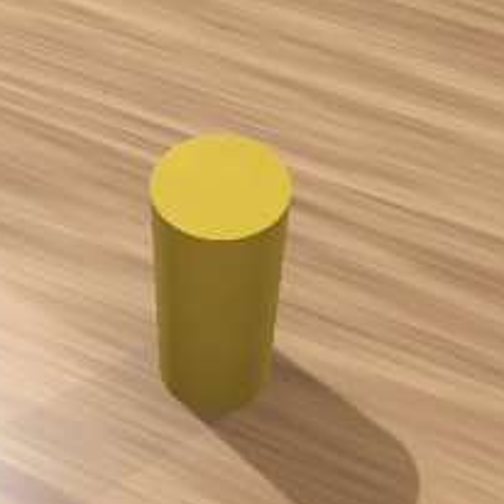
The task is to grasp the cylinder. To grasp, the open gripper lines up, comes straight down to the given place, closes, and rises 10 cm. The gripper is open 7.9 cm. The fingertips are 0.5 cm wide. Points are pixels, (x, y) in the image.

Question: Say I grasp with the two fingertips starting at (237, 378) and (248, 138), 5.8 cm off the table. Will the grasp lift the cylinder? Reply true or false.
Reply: true
